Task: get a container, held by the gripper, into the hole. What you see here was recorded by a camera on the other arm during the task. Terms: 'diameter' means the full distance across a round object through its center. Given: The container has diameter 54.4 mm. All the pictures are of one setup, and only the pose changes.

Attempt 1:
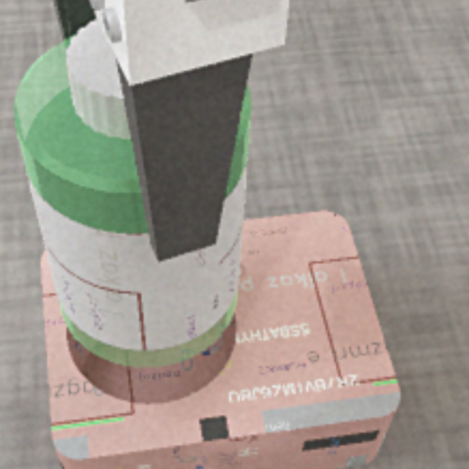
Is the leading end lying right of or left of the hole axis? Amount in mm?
0.0 mm

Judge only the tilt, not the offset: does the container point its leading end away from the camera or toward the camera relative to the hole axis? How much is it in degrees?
0°

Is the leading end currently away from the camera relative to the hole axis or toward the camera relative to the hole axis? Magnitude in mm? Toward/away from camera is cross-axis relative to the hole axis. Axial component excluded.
0.0 mm

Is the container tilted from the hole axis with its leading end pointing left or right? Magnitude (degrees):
0°
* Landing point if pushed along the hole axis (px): (151, 327)
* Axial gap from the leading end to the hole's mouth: 20.3 mm

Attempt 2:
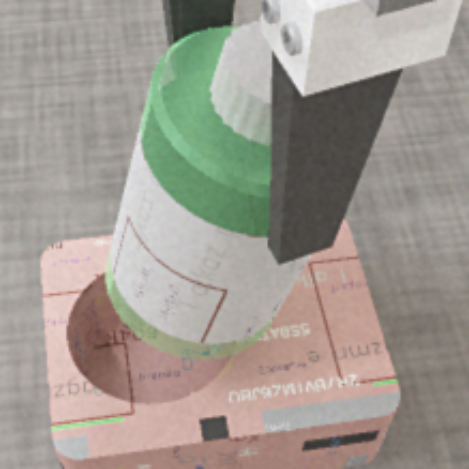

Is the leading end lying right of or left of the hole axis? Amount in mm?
Right, 13.3 mm

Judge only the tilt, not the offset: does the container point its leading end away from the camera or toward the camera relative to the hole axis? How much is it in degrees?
Away, 2°

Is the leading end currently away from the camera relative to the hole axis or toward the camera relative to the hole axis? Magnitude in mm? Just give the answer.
Away, 3.8 mm

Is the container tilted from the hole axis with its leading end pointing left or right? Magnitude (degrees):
Left, 13°
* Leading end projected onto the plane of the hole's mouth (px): (192, 316)
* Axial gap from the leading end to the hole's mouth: 18.0 mm

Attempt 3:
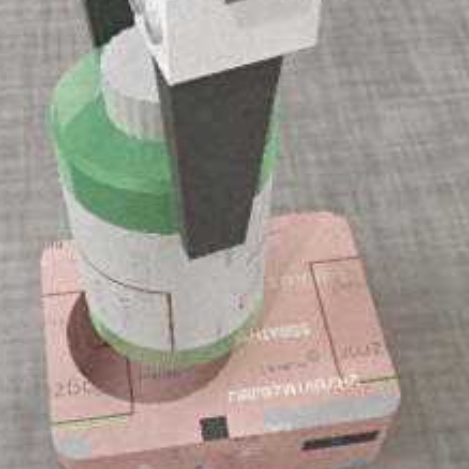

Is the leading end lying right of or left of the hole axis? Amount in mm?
Right, 8.1 mm

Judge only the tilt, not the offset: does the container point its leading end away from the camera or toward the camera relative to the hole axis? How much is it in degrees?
Toward, 1°

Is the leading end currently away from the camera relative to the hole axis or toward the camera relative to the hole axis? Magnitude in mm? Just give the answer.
Away, 2.1 mm

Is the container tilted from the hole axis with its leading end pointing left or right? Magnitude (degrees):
Right, 1°
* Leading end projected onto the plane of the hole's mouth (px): (176, 320)
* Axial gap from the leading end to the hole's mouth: 14.6 mm

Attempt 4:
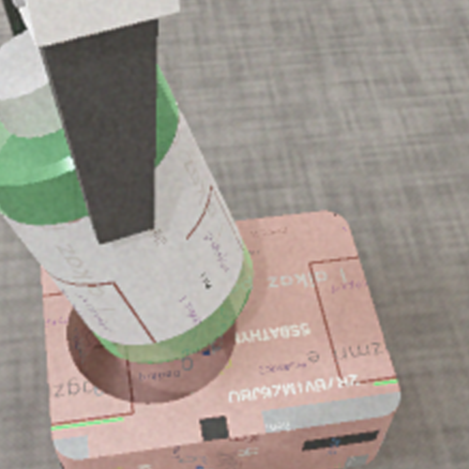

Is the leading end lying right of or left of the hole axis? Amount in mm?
Right, 7.5 mm

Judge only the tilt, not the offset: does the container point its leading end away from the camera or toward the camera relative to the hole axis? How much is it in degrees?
Toward, 7°

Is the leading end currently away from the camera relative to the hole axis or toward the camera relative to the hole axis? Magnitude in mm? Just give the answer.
Away, 3.7 mm

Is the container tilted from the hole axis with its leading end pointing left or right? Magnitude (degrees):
Right, 20°
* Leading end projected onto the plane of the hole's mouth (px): (174, 316)
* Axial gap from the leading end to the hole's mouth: 13.2 mm

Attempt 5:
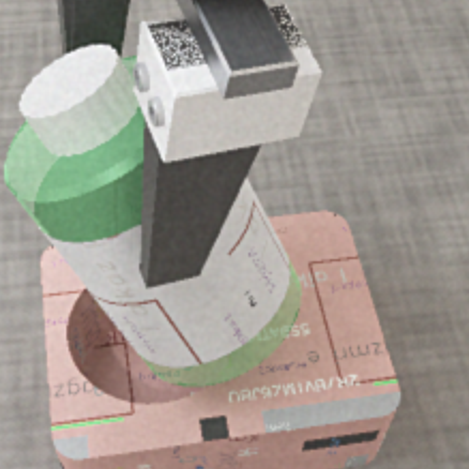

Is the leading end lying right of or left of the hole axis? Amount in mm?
Right, 22.3 mm

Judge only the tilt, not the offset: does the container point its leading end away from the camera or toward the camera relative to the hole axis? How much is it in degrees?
Toward, 11°

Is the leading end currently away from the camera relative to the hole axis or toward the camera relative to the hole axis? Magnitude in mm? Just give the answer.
Toward, 4.5 mm

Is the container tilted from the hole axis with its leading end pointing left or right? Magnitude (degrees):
Right, 25°
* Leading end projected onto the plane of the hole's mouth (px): (220, 338)
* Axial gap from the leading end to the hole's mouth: 11.9 mm
